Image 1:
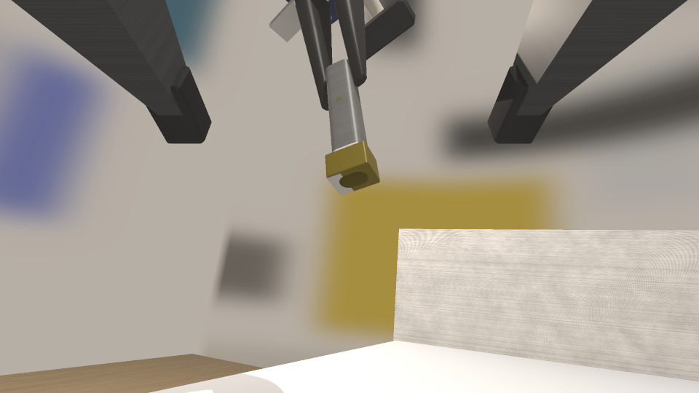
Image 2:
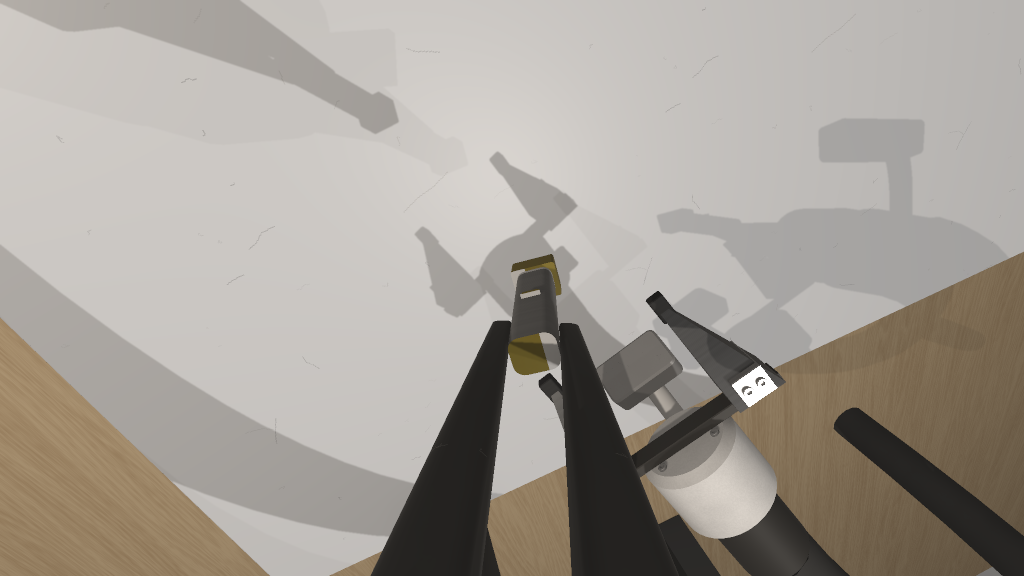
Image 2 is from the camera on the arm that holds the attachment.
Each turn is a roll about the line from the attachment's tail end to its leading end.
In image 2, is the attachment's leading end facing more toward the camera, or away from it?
away
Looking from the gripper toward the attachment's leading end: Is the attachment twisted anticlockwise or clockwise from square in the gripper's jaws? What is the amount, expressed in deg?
anticlockwise, 17°
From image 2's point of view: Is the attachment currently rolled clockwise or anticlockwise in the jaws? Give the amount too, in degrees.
anticlockwise, 17°
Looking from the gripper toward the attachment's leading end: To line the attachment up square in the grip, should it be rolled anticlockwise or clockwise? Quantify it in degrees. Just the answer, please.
clockwise, 17°
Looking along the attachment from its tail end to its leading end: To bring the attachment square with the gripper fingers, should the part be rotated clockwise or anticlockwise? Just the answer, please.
clockwise
